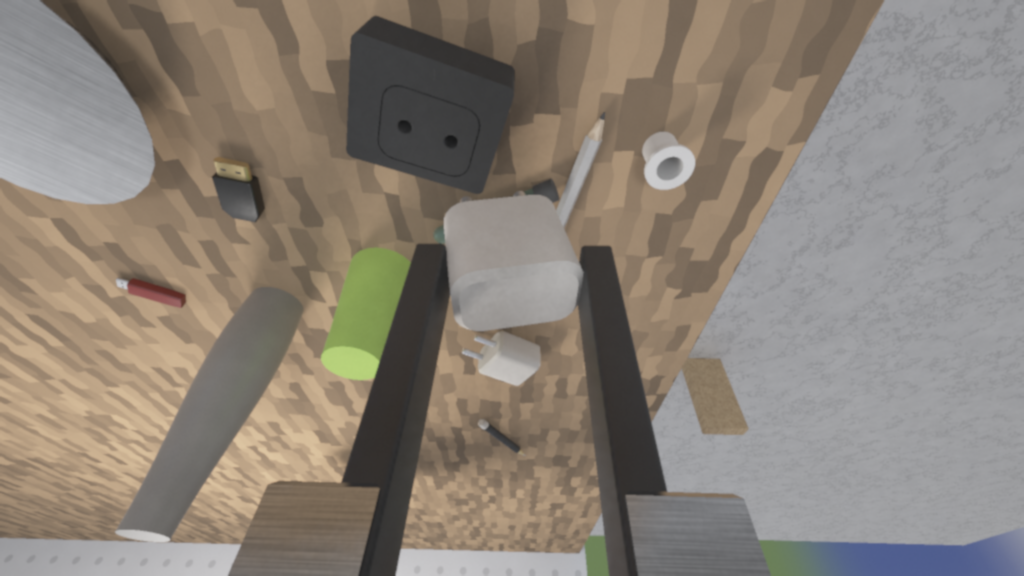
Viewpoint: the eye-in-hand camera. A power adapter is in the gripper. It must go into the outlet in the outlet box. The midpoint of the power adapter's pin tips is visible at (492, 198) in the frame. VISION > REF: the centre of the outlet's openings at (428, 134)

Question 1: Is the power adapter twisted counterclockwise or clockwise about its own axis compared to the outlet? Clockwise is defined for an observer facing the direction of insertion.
Counterclockwise
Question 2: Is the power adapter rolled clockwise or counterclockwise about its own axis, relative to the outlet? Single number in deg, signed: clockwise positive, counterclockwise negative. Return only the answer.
-18.7
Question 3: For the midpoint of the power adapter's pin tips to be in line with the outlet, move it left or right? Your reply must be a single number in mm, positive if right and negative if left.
-28.8
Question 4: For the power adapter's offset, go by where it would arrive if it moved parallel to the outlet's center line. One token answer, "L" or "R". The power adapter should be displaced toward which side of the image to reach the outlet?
L
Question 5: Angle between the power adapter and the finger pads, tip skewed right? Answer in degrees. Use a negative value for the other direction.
-11.7
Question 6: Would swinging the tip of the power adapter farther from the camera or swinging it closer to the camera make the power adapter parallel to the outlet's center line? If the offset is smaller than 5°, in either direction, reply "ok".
ok
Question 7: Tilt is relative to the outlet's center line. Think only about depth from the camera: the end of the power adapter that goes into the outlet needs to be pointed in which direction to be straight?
Toward the camera
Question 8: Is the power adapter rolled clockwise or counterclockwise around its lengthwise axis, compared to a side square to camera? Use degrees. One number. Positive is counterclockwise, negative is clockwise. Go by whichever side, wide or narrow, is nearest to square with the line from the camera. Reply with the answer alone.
-10.2
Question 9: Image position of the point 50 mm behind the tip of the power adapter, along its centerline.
(518, 299)
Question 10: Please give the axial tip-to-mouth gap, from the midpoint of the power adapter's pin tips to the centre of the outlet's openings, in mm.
36.1 mm
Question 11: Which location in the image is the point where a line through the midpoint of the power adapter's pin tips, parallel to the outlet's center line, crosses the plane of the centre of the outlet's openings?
(497, 150)
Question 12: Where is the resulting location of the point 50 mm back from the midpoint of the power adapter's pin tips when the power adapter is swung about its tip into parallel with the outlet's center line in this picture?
(482, 302)
